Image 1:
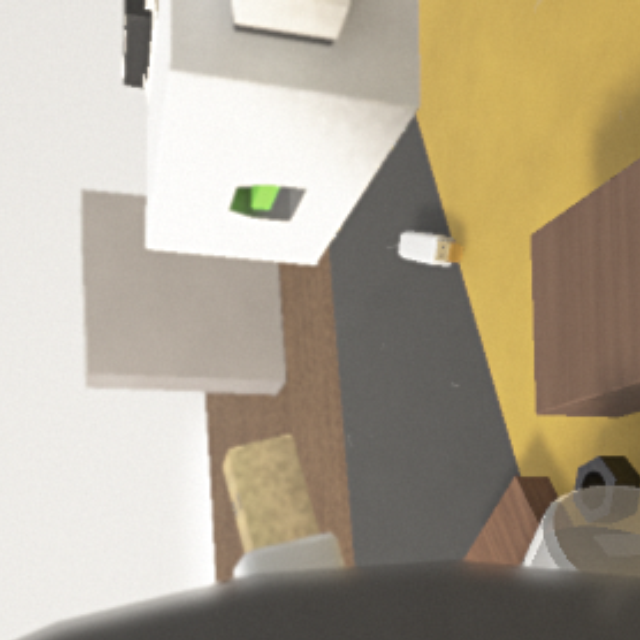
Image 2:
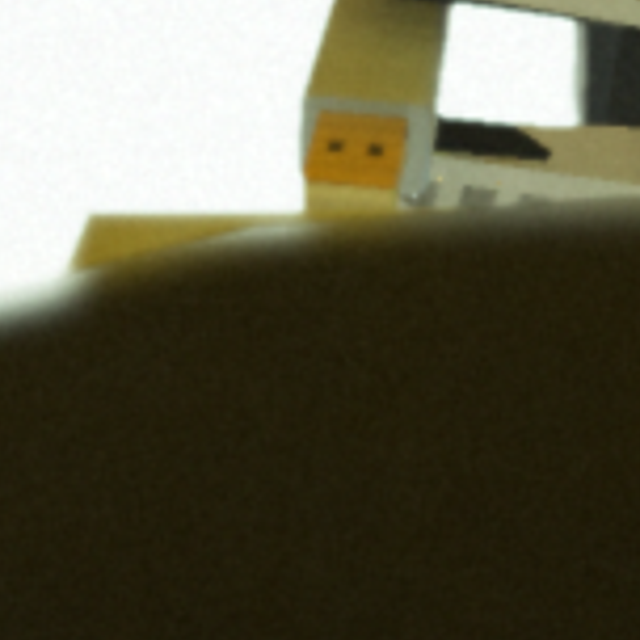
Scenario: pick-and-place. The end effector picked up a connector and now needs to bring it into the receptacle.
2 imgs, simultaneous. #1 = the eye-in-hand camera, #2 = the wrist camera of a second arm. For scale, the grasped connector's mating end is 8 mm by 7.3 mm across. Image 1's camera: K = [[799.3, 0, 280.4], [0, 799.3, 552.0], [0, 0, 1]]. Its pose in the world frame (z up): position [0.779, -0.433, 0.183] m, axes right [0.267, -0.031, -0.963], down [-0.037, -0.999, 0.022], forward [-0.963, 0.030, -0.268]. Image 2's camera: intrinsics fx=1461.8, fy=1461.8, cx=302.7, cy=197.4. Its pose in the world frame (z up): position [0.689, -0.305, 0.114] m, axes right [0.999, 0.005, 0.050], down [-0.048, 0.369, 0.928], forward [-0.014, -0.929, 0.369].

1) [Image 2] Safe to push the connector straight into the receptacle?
Not yet. Tilt the connector's rear end 10° to the left and 13° away from the viewer, pivoting on its tip. Move the connector 0.6 mm to the left and 1.3 mm toward the viewer. Then slide it straight in.
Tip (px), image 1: (255, 451)
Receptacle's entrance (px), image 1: (265, 202)
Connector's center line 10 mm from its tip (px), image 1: (277, 534)
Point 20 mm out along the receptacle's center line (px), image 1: (264, 370)
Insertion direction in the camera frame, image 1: [0.00, -1.00, 0.04]
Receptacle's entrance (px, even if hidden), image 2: (348, 361)
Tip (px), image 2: (346, 219)
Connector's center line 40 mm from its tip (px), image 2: (393, 13)
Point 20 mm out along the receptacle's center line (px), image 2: (341, 248)
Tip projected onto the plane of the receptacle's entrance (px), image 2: (359, 378)
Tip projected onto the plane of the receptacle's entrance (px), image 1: (256, 198)
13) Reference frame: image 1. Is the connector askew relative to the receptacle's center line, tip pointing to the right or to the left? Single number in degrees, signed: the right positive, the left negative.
-15
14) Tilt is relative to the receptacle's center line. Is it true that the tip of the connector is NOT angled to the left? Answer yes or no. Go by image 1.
no
